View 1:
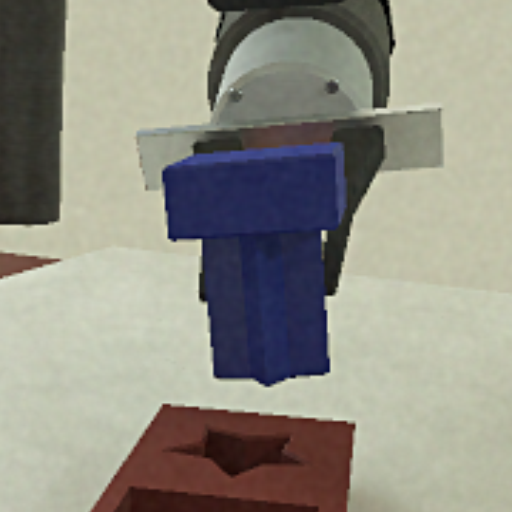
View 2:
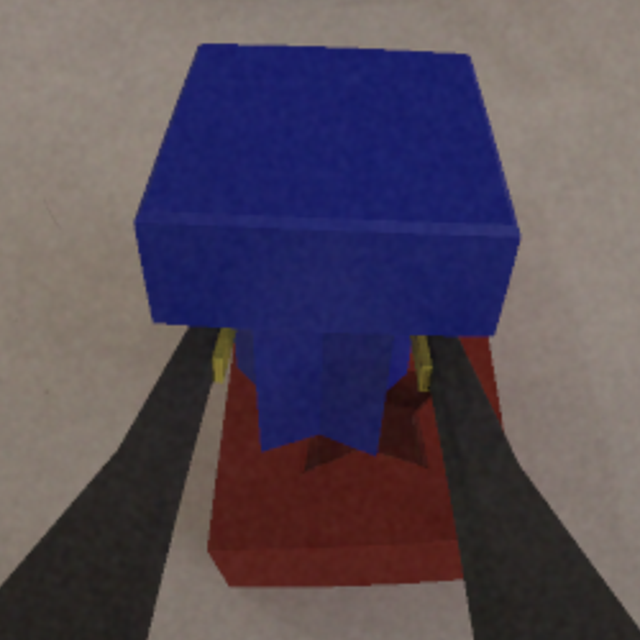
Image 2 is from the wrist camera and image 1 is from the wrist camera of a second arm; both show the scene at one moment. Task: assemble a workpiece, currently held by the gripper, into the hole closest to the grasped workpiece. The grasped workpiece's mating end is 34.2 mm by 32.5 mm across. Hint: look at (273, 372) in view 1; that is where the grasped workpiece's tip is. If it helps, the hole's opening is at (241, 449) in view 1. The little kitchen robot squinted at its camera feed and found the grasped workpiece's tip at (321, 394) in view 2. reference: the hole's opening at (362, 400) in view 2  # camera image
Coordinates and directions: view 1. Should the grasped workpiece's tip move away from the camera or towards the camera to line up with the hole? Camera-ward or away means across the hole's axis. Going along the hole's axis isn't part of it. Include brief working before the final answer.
View 1: bottom at (273, 372), hole at (241, 449)
View 2: bottom at (321, 394), hole at (362, 400)
Let g be the gap along the axis, d the offset away from view 1's camera, and s the offset to the right in view 1
s ≈ 7.8 mm
In view 1 it looks 23.4 mm out along the axis: 0.94 g + 0.33 d = 23.4
In view 2 it looks 2.3 mm out along the axis: 0.59 g - 0.81 d = 2.3
Solving: g = 20.6 mm, d = 12.2 mm
=> Towards
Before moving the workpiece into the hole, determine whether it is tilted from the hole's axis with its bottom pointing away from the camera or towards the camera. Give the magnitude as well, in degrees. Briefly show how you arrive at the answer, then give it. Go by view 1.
If it were straight, the workpiece would be seen about 75° from end-on
It's seen about 75° from end-on
Its top leans 75 - 75 = 0°
=> 0°
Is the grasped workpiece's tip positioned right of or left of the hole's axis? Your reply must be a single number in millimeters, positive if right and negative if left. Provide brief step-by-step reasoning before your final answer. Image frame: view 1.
Bottom at (273, 372), hole at (241, 449)
Gap along the axis ≈ 20.5 mm
Pushed straight in, it lands at (268, 437)
Its miss has a component of 26.4 px right
Scale that way ≈ 3.36 px/mm
Offset = 26.4 / 3.36 = 7.9 mm
=> 7.9
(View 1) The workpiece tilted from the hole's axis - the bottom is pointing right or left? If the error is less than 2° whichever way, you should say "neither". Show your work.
Bottom at (273, 372)
50 mm back along its center line: (260, 202)
If it were straight, that would be at (286, 202)
The difference has a component of 25.2 px left
At about 3.53 px/mm, that's 25.2 / 3.53 = 7.1 mm
Its top leans asin(7.1 / 50) = 8° that way, so its bottom points right
=> Right
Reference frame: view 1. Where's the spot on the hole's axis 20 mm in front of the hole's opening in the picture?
(245, 384)
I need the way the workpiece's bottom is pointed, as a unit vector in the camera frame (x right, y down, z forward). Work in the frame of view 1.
[0.09, 0.95, 0.29]
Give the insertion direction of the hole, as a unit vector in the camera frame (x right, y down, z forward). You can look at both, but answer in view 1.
[-0.05, 0.95, 0.32]
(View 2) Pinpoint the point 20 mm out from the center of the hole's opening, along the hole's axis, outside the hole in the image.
(354, 344)
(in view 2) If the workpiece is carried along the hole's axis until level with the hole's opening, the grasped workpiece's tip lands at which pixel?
(332, 450)
